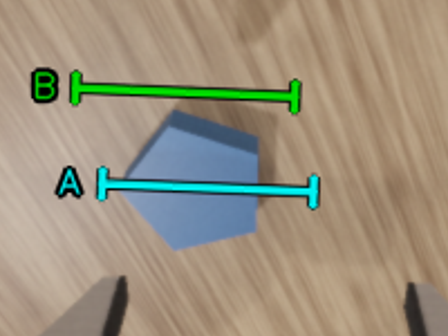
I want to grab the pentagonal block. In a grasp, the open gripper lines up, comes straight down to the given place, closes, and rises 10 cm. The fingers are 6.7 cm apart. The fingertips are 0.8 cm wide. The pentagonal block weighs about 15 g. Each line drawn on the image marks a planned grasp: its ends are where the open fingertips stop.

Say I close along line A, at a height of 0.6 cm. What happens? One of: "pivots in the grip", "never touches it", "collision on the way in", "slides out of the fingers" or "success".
success
